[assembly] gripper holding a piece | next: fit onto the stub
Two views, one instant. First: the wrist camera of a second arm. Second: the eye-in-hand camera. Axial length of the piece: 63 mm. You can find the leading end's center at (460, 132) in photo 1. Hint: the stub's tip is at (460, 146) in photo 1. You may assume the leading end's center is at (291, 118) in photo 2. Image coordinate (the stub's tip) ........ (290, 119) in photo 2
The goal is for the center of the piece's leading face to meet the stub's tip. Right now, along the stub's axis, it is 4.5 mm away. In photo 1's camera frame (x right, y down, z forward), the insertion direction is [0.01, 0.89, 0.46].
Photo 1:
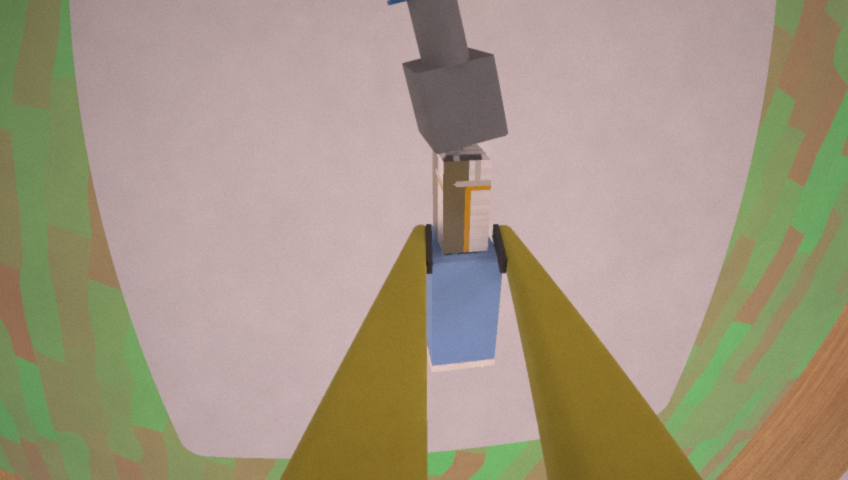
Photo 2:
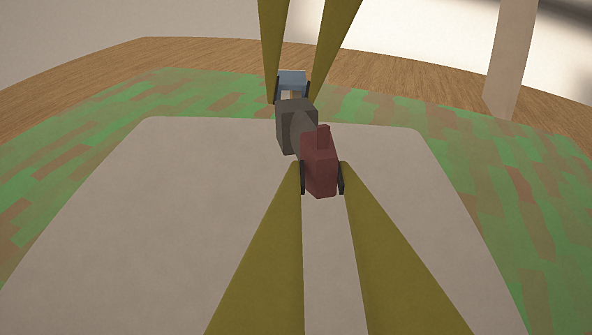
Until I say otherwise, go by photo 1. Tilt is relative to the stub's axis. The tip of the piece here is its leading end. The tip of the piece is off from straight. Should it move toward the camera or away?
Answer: toward
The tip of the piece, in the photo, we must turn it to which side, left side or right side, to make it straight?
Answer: left
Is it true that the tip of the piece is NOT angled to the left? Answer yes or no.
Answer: yes
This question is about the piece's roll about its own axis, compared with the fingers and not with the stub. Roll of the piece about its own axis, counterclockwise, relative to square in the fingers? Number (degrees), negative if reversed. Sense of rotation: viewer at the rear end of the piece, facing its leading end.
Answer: 2
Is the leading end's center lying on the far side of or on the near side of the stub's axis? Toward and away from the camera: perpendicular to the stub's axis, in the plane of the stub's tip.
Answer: near side
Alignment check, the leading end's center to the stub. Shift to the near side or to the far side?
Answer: far side
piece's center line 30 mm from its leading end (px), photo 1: (435, 17)
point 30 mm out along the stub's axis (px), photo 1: (461, 32)
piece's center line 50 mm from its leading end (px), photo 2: (317, 163)
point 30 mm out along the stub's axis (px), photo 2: (290, 143)
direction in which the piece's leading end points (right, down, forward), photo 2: [-0.23, -0.50, 0.84]
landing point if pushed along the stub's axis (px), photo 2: (291, 115)
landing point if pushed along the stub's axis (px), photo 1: (460, 149)
